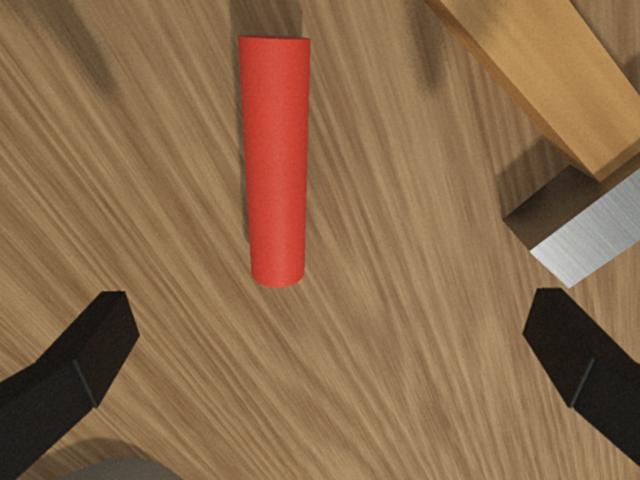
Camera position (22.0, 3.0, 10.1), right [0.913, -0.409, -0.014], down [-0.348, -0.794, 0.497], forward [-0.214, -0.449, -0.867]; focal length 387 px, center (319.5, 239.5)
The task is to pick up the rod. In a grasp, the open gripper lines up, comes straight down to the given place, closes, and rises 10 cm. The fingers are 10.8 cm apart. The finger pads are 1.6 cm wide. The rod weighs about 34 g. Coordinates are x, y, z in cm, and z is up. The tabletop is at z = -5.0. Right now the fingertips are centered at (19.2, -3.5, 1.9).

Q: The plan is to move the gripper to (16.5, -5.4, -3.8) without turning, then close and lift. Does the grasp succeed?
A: Yes
